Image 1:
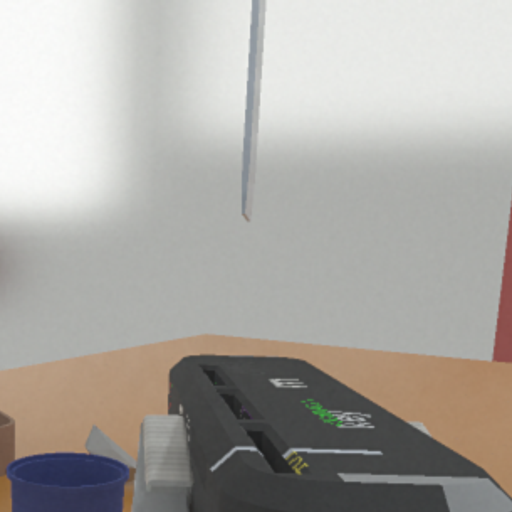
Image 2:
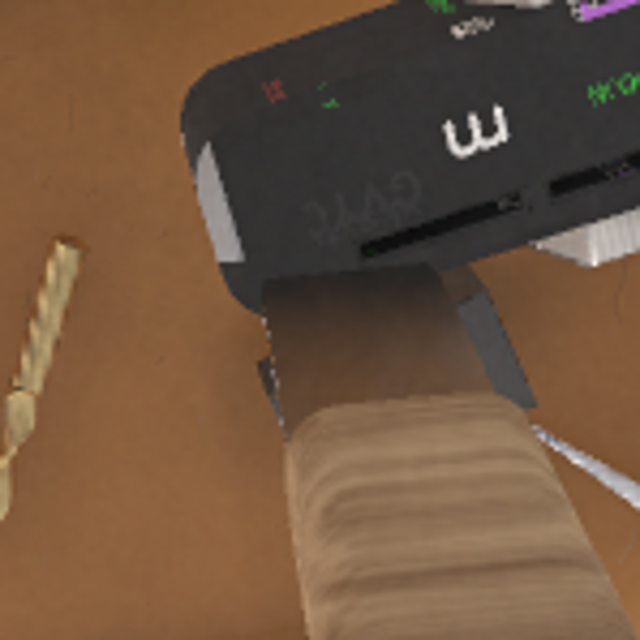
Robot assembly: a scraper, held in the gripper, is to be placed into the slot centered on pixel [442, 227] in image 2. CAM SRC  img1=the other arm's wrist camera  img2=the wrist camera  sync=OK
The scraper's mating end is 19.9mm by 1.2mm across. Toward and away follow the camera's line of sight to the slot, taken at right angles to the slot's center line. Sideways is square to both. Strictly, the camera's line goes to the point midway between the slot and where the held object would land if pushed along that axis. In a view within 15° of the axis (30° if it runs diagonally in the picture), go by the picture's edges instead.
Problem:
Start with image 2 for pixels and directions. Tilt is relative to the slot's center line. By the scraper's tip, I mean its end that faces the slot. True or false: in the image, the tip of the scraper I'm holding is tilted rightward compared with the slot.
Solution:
True

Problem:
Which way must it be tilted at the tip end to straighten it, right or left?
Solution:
left

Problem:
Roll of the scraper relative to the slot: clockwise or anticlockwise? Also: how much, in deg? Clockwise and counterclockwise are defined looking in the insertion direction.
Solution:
Clockwise, 12.0 deg

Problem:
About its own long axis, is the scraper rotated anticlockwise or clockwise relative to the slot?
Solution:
Clockwise

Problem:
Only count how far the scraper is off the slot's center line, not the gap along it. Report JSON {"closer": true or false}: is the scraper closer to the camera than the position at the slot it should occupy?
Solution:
{"closer": true}

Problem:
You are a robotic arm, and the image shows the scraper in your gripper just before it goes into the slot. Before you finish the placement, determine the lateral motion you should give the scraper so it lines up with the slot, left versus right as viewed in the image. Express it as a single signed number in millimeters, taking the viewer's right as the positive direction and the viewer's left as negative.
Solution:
+12.5 mm

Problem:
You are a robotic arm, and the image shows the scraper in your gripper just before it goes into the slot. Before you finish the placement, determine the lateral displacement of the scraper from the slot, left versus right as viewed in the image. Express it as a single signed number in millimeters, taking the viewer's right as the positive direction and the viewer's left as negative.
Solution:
-12.5 mm
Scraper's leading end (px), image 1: (246,217)
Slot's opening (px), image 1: (216,374)
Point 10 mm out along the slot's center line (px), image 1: (219,314)
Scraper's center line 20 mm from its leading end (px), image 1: (253,99)
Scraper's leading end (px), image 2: (344,273)
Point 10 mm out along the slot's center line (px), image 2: (455,246)
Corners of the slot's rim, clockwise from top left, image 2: (360,246), (521,192), (525,208), (364,261)
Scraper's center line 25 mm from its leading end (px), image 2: (364,334)
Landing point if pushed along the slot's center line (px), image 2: (319,221)
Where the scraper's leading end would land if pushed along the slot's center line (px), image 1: (238,363)
